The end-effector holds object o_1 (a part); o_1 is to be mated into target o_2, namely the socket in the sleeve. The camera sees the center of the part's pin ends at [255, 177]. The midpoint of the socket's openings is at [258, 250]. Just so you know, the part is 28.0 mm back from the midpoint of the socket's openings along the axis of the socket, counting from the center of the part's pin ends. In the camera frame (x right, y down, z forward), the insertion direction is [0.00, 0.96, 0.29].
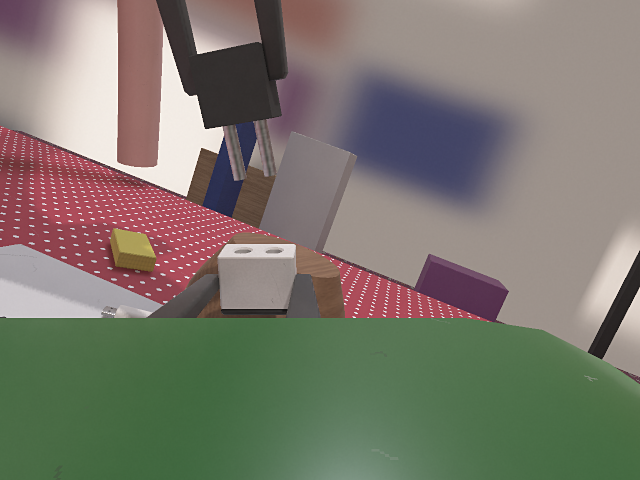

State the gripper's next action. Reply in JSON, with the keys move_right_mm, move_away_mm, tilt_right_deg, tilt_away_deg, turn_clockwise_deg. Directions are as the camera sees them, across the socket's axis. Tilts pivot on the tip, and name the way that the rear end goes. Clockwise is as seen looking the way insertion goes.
{"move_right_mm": -0.2, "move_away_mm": -2.0, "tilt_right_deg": 9, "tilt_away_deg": -1, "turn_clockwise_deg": -10}

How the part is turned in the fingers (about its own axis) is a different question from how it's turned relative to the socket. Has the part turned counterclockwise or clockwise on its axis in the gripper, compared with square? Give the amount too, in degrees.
0°

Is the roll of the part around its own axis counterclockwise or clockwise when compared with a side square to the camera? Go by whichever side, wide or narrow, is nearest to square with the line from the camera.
clockwise

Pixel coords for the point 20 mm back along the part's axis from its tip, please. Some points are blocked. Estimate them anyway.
[244, 122]

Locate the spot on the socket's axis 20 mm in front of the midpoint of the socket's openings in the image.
[255, 199]

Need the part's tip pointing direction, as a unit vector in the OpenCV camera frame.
[0.16, 0.94, 0.29]

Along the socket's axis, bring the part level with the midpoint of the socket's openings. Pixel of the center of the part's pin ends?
[258, 248]

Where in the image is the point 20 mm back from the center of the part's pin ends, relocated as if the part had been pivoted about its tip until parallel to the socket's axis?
[253, 121]
